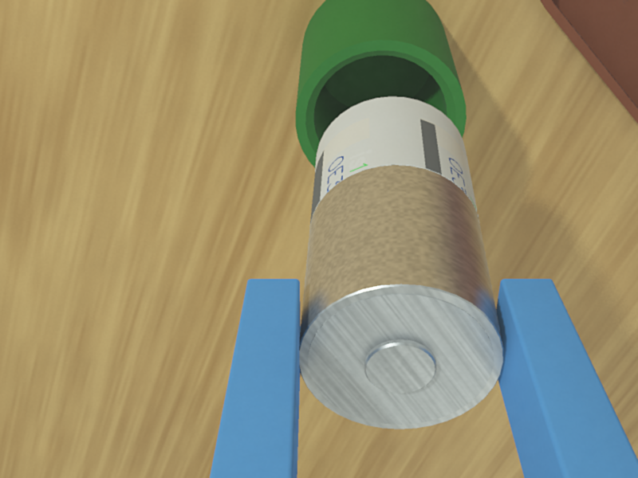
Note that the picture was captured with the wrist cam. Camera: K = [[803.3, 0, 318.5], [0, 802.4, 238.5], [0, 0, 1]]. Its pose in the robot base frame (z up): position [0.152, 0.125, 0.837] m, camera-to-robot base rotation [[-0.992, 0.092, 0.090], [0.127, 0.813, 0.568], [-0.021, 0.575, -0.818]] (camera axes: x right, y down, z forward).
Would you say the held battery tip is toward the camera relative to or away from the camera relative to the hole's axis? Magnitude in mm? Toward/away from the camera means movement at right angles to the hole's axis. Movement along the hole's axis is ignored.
toward, 3 mm

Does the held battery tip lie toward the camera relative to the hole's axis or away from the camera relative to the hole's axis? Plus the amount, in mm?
toward, 3 mm

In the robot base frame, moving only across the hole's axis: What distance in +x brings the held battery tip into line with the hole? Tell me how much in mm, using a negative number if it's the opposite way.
1

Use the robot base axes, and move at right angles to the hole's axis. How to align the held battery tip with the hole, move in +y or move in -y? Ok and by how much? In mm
+y, 3 mm

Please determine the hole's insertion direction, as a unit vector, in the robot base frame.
[0.00, 0.00, -1.00]

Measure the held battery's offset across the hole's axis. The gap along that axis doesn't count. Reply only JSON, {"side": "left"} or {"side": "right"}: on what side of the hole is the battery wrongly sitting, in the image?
{"side": "right"}

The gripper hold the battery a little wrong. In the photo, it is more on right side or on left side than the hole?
Right side

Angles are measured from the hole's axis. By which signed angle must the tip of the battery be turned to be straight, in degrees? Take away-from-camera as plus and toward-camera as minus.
+2°

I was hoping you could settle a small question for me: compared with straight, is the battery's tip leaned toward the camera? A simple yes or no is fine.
Yes

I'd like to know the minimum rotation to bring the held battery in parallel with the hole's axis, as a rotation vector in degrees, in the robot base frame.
[2, -2, 0]

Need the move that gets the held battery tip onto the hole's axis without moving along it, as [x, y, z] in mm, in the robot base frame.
[1.4, 3.0, 0.0]

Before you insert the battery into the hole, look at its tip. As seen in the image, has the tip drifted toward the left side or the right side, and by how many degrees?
The right side, 2 degrees

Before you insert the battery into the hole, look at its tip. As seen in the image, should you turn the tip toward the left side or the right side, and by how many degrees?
The left side, 2 degrees

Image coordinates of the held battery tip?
[390, 163]

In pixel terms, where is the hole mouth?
[380, 121]

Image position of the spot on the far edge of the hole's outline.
[386, 178]

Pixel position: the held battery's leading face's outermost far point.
[396, 222]

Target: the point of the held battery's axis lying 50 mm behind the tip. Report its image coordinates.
[397, 317]

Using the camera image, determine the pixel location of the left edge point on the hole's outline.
[314, 129]

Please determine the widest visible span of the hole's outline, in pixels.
134 px

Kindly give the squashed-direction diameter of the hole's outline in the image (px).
120 px

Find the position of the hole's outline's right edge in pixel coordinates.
[447, 114]

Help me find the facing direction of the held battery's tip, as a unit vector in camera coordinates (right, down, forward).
[0.05, -0.60, 0.79]

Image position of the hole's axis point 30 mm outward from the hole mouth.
[386, 183]

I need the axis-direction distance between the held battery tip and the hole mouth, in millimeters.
26 mm

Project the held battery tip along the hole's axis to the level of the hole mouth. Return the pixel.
[385, 110]
